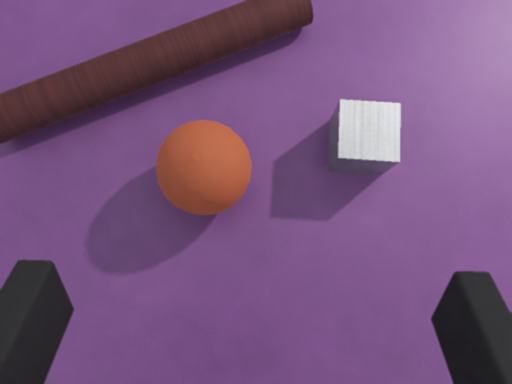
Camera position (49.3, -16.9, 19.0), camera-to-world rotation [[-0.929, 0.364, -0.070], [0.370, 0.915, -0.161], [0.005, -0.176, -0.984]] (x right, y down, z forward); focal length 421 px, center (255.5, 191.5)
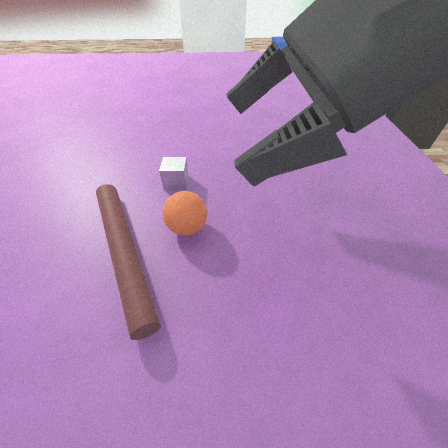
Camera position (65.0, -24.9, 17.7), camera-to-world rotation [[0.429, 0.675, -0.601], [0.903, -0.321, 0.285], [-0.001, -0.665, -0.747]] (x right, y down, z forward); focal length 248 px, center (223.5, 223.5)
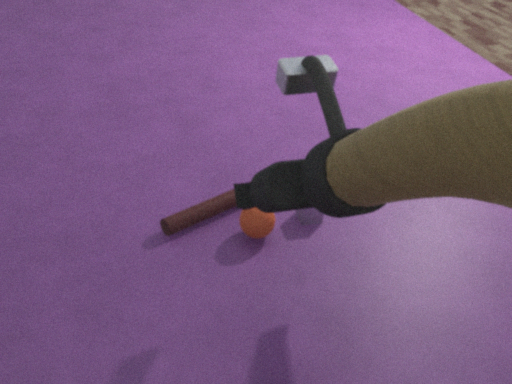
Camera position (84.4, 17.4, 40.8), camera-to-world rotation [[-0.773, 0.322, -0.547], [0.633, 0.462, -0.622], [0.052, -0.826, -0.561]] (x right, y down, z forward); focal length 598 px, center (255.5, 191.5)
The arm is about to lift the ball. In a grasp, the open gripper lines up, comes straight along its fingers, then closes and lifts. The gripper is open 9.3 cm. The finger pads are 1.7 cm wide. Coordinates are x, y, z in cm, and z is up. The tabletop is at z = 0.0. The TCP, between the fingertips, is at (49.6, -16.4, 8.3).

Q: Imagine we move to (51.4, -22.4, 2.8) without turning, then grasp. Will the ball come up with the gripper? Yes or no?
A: Yes
